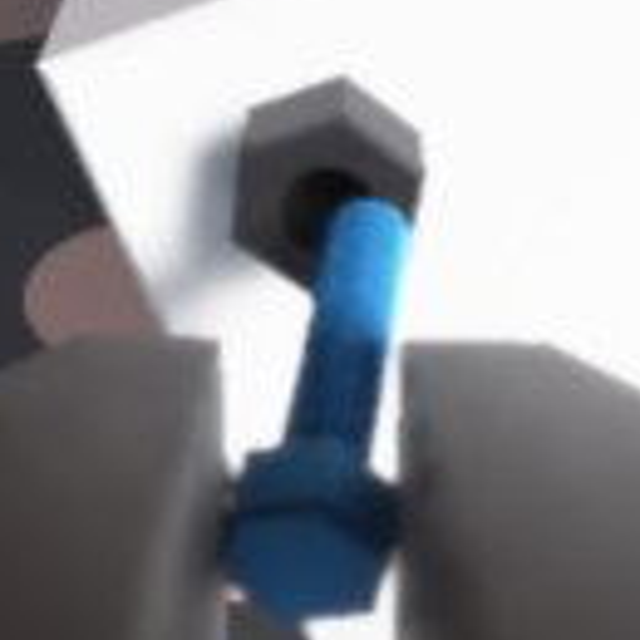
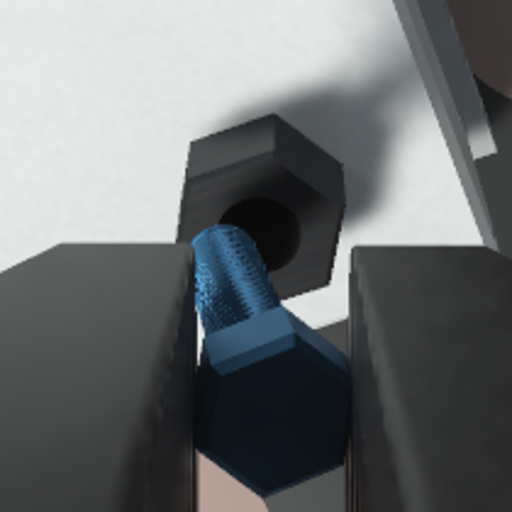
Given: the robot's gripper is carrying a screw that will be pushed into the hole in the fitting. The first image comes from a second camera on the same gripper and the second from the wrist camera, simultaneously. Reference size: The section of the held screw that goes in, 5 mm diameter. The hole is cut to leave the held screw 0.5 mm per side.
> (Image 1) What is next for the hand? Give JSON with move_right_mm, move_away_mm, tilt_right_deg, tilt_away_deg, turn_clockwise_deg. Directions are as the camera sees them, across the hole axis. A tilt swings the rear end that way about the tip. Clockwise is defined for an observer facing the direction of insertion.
{"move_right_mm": -2.4, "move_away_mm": 0.0, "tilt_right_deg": 9, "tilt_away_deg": -10, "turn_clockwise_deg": 0}
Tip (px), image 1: x=370, y=233
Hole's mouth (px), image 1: x=327, y=211
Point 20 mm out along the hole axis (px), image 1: x=331, y=403
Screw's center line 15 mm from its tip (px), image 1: x=332, y=418
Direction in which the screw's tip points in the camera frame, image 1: [0.17, -0.51, 0.85]
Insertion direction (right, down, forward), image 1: [0.01, -0.35, 0.94]
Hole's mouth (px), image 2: x=258, y=235
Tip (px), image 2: x=221, y=258
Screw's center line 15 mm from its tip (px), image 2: x=253, y=345
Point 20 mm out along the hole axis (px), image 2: x=254, y=409
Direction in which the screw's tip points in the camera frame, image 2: [-0.14, -0.12, 0.98]
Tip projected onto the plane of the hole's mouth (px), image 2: x=223, y=237
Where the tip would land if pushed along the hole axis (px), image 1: x=368, y=209
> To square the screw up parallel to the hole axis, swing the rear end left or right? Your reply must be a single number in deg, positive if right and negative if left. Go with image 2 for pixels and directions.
-8
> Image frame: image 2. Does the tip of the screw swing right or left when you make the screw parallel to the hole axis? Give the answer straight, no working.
Right
